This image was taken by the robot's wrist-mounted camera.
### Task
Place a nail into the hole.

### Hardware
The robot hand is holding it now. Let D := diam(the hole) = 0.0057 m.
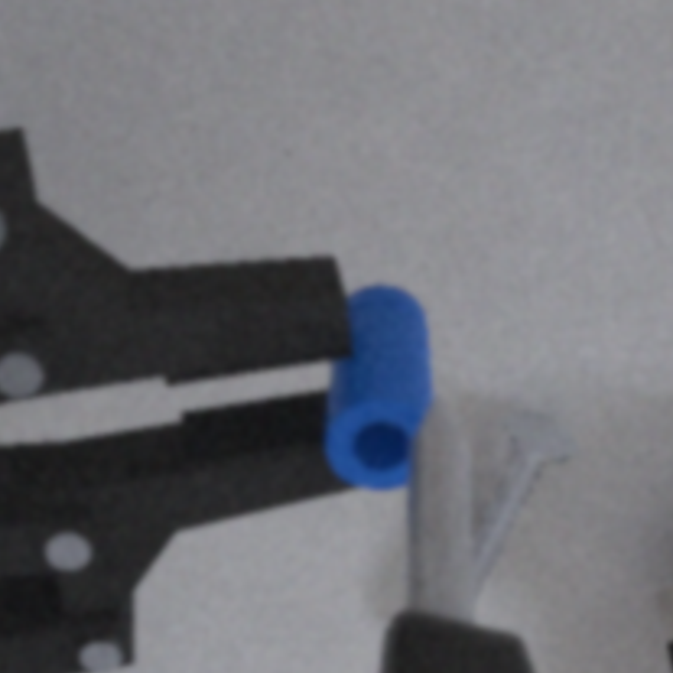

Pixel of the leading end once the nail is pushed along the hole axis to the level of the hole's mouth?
(436,387)

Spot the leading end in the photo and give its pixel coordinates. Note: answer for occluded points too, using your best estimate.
(437,398)

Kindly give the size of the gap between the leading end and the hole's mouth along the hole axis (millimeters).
1.9

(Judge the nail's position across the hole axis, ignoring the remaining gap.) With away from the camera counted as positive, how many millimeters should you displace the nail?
6.2 mm

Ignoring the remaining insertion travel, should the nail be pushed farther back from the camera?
Yes.

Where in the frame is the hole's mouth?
(381,446)

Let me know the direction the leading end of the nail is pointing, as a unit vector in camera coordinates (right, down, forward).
[0.00, -0.64, 0.77]

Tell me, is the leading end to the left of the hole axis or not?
no

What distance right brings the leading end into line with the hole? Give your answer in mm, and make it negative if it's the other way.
-5.3

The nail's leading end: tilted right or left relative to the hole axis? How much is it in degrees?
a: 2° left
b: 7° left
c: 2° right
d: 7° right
c

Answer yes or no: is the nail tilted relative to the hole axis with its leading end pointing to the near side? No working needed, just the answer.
yes

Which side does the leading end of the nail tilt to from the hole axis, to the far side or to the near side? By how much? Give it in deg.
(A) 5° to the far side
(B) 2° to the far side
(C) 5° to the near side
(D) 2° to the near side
C

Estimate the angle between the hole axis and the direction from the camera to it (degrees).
35
